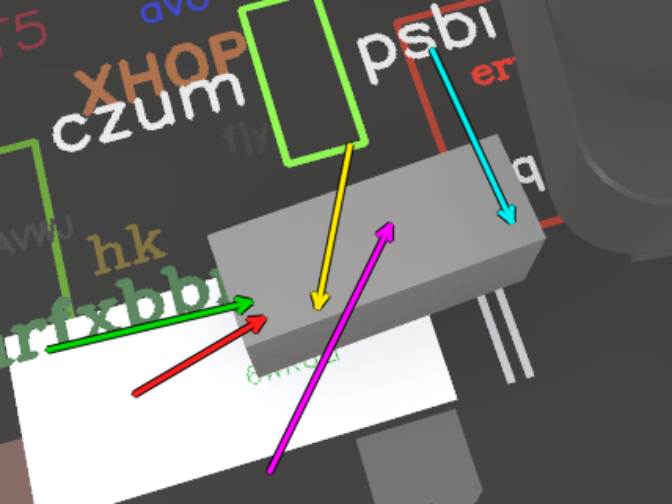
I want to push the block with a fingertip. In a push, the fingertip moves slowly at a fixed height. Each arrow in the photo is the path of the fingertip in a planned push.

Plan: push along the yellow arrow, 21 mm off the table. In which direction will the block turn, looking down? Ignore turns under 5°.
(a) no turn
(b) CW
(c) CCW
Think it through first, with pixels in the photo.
The push goes from (350, 145) to (317, 307).
In the photo, it goes mostly down.
The center of mass is at (374, 259). Projected to the push's height, it's at (375, 255).
The push's line passes left of the center of mass.
Pushing down, left of the center of mass, turns it counterclockwise.
Answer: c
